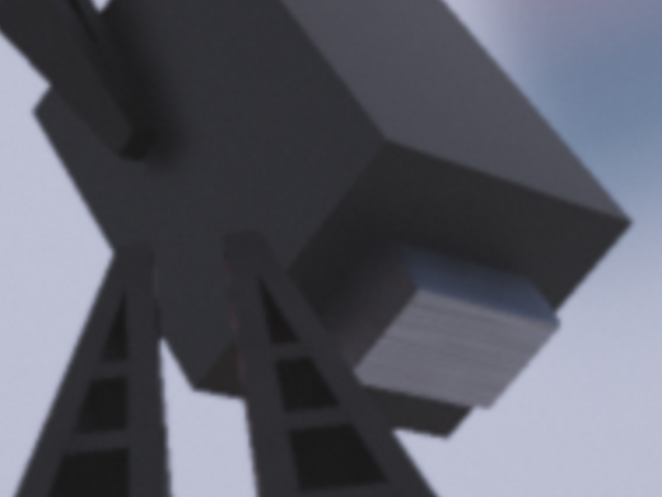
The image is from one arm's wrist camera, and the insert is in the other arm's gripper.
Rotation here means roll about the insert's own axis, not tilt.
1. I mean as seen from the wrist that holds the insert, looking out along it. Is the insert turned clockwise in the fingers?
no

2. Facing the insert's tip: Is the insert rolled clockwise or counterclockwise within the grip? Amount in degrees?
8.2° clockwise

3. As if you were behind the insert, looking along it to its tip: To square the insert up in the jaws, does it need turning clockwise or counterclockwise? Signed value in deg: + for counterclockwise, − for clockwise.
-8.2

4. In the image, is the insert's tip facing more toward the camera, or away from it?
toward
